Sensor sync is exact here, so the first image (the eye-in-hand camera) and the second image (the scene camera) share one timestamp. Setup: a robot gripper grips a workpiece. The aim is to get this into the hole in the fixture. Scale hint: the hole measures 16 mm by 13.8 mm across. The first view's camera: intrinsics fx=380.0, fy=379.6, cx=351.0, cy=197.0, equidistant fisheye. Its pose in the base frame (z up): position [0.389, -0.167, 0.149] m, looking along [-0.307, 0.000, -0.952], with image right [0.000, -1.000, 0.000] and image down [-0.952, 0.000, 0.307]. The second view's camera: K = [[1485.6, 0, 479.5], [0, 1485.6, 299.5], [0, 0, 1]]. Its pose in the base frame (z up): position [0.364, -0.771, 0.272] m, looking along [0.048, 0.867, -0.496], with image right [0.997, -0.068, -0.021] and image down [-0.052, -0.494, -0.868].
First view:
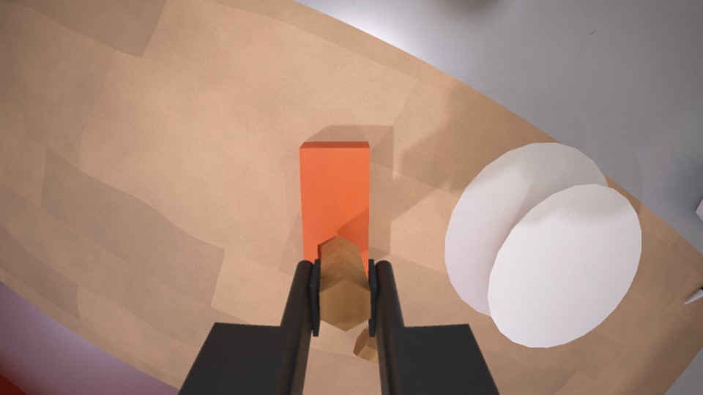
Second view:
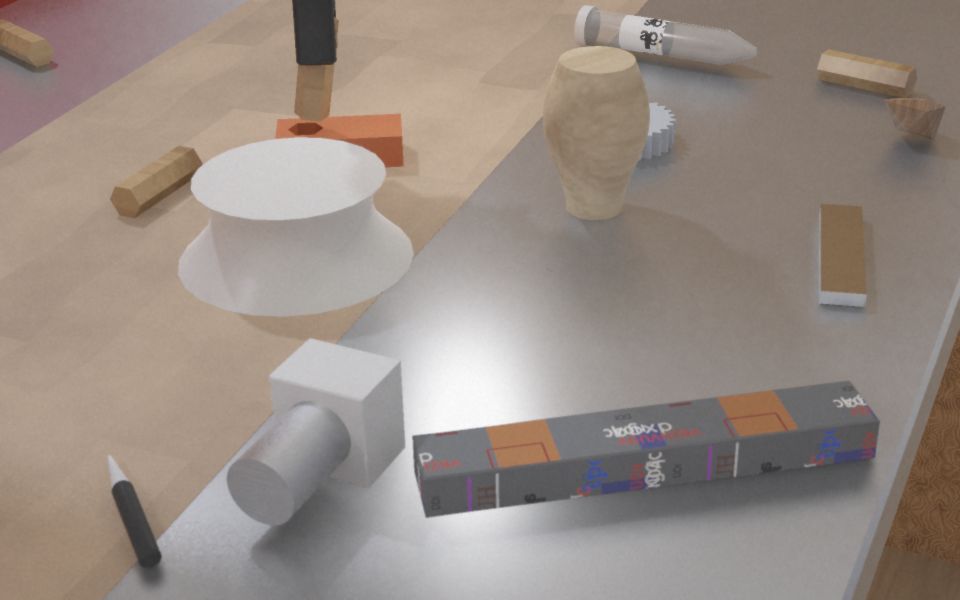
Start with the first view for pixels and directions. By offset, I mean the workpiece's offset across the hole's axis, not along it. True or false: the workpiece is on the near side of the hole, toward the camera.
True

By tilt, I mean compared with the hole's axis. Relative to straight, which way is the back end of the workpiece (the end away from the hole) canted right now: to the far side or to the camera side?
Camera side

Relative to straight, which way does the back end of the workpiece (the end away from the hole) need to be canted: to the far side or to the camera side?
Far side

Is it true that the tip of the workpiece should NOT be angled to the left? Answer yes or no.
yes

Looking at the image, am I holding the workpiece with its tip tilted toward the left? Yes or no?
Yes
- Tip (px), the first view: [340, 255]
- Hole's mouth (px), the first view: [335, 254]
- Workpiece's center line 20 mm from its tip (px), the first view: [342, 274]
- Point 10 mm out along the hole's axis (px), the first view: [334, 266]
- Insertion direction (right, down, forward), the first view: [0.00, -0.31, 0.95]
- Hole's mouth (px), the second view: [305, 128]
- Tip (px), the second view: [311, 114]
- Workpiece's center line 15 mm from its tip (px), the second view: [314, 82]
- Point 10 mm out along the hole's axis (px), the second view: [303, 107]
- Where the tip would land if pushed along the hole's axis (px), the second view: [313, 130]
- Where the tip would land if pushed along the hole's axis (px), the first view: [340, 246]
